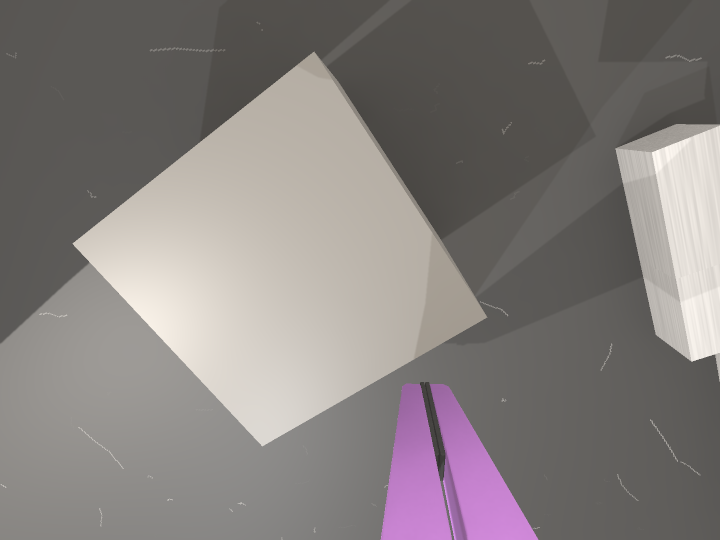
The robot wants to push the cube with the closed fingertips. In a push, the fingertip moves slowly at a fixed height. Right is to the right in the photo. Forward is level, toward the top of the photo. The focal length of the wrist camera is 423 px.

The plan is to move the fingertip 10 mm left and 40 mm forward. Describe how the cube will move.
It slides, and turns counterclockwise by about 25° (seen from above).
